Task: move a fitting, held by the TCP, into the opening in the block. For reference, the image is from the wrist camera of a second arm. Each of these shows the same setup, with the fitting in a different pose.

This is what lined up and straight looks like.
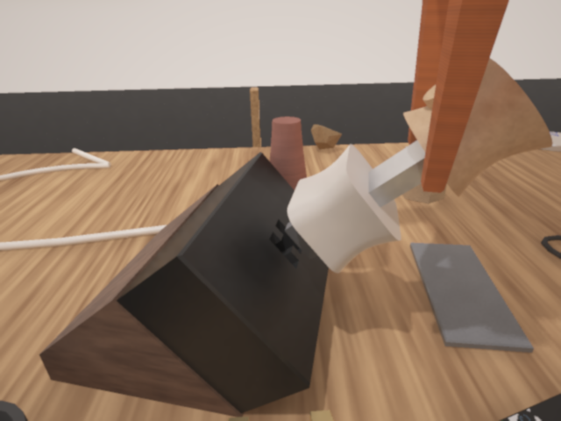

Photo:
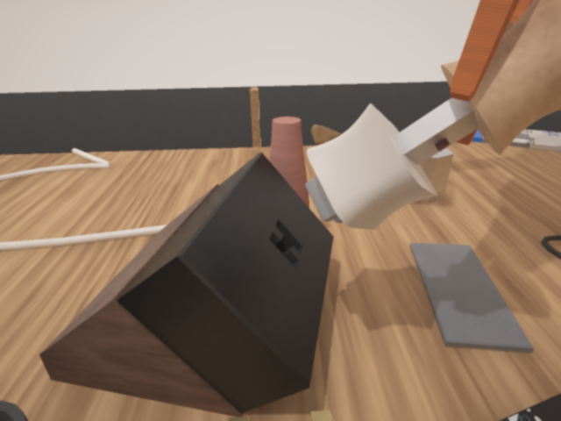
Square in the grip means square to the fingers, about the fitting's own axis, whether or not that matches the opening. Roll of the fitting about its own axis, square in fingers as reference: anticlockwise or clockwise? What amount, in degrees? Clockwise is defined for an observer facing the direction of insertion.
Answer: 1° clockwise
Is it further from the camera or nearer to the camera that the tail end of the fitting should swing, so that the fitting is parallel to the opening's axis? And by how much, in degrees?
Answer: 1° nearer
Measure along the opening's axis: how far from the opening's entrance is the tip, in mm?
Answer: 21.1 mm

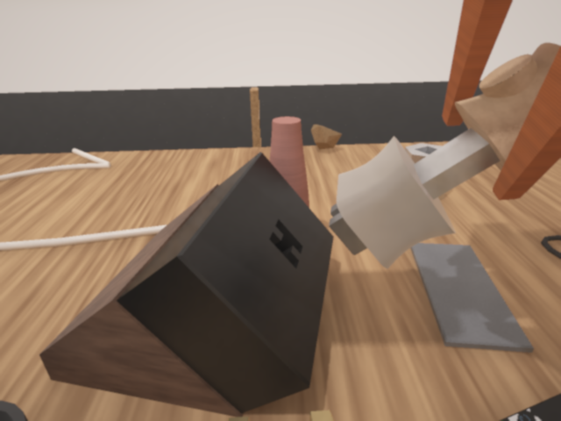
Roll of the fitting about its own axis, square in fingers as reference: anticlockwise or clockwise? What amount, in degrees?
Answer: 22° clockwise
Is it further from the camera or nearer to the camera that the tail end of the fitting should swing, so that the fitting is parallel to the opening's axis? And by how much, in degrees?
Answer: 2° nearer
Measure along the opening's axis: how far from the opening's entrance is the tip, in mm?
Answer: 19.8 mm
